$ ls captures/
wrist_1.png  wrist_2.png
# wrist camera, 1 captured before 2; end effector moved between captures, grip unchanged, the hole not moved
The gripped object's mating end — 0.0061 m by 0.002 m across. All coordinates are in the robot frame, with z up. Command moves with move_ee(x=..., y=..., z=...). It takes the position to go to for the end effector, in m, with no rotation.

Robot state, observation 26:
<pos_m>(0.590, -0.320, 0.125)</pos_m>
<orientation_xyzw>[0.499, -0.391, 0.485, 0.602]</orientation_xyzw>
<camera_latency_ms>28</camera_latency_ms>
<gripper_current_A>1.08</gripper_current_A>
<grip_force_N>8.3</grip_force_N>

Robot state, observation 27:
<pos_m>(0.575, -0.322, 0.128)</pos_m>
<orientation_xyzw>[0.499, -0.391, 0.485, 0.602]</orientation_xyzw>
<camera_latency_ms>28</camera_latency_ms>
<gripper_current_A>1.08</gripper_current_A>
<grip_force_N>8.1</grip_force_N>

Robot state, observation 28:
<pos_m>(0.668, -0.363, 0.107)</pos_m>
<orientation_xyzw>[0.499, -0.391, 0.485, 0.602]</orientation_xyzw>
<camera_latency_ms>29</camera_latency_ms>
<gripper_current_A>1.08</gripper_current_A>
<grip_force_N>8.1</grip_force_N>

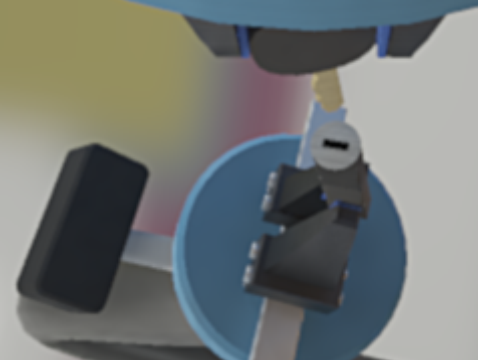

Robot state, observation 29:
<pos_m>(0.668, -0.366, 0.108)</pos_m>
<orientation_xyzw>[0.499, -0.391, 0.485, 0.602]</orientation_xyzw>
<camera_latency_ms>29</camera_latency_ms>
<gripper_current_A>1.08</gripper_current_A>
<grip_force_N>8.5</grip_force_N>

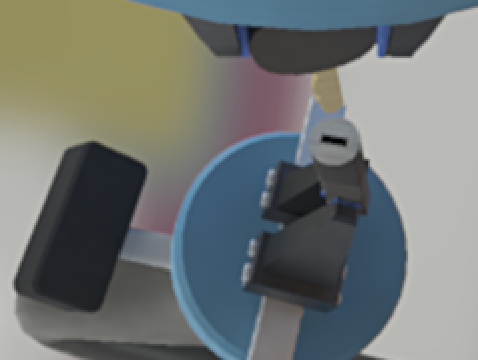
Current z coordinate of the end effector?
0.108
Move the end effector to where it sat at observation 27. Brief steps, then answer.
Now at (0.668, -0.366, 0.108)
Move by (-0.093, 0.044, 0.020)
x: 0.668 - 0.093 = 0.575
y: -0.366 + 0.044 = -0.322
z: 0.108 + 0.020 = 0.128
Final answer: move_ee(x=0.575, y=-0.322, z=0.128)
